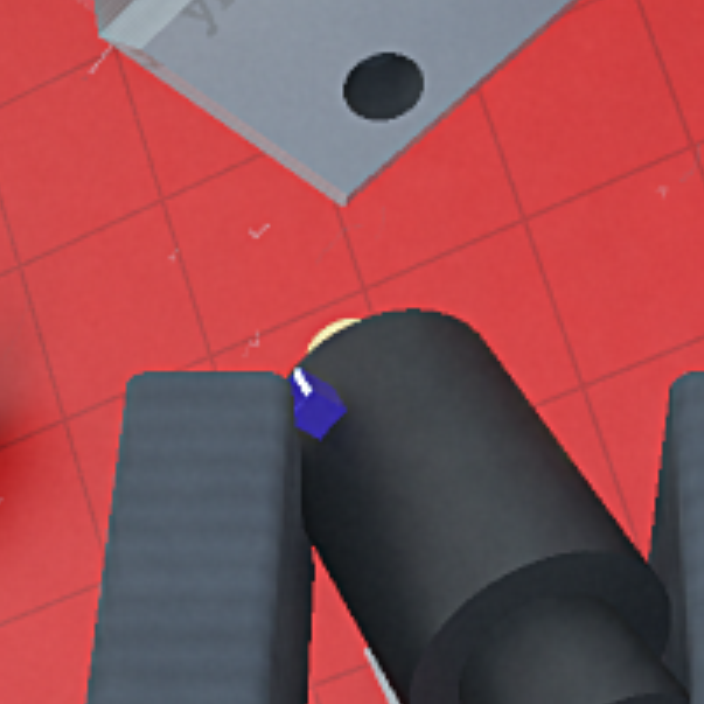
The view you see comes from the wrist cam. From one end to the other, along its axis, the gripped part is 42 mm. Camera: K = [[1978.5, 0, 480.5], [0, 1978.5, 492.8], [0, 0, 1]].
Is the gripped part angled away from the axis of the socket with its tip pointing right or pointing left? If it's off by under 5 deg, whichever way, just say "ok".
Left
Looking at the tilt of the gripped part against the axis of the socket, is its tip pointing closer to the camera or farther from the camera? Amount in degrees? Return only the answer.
Farther, 5 deg
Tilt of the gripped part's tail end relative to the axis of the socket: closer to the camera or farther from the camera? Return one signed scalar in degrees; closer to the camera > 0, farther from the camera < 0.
5
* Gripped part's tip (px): [345, 354]
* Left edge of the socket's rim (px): [344, 97]
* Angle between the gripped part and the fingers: 27 deg
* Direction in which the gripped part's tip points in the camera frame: [-0.40, -0.60, 0.69]
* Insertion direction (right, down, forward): [-0.20, -0.73, 0.65]
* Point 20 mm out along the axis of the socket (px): [431, 251]
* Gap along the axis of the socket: 29.2 mm
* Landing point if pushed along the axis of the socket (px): [286, 101]
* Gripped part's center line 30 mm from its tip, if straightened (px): [426, 699]
